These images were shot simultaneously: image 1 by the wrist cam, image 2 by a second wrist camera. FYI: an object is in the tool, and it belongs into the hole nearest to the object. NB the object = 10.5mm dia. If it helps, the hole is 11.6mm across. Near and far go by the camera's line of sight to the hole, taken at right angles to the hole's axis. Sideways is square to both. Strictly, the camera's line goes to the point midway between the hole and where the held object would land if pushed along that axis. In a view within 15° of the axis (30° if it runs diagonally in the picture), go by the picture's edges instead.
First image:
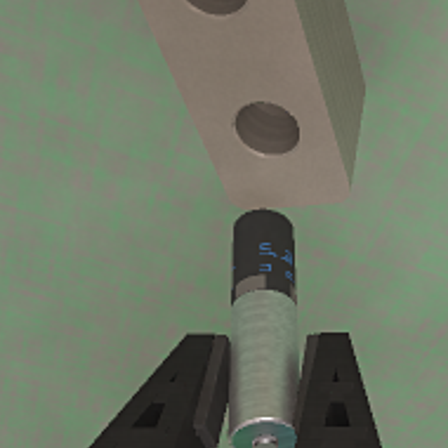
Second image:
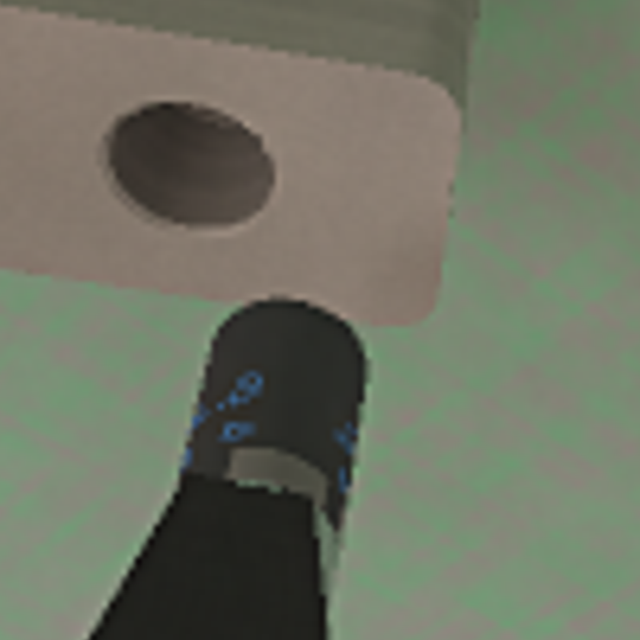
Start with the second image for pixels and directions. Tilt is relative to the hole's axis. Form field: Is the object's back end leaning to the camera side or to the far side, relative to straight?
The back end leans 10° to the camera side.

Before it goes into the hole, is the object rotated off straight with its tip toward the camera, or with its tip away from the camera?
It's rotated with its tip away from the camera.
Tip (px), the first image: [263, 229]
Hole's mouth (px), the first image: [267, 131]
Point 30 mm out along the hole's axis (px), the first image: [235, 250]
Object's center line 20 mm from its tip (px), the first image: [264, 314]
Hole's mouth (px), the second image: [190, 172]
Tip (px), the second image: [290, 359]
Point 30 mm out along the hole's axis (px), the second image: [108, 490]
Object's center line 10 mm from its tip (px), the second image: [271, 451]
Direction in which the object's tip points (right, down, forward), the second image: [-0.03, -0.67, 0.74]
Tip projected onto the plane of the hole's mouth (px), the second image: [321, 201]
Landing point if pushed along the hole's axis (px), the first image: [277, 171]

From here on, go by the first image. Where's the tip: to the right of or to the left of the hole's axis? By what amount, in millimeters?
3.6 mm right

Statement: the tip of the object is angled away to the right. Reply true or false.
false

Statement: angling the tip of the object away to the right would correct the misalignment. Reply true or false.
true
